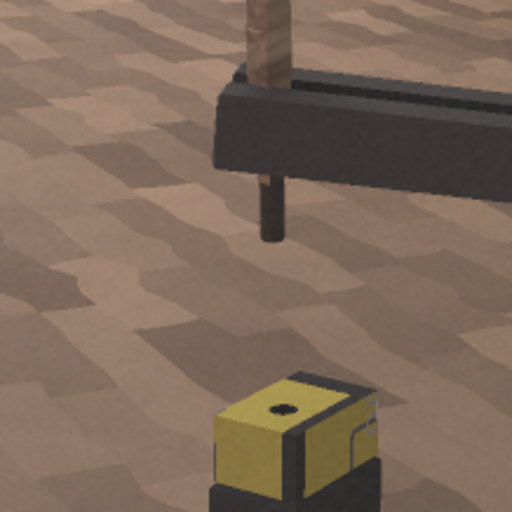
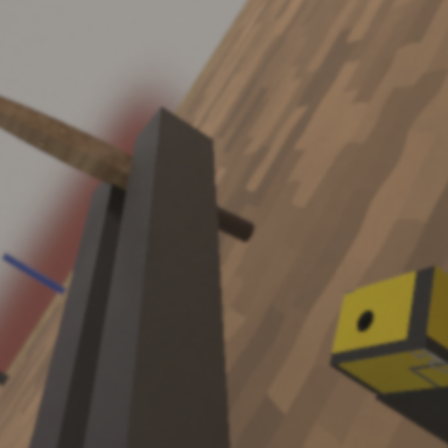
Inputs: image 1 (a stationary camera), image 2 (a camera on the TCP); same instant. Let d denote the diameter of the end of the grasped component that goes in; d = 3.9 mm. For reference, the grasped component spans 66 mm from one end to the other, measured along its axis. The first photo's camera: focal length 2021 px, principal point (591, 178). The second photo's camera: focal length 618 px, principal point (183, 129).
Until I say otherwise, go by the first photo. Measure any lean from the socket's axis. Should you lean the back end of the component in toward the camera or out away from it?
away

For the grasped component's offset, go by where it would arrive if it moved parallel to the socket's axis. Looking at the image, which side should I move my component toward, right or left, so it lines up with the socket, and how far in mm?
Right, 1.7 mm

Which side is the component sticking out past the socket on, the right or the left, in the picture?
left

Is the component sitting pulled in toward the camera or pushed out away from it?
Pushed out away from the camera, 1.1 mm.
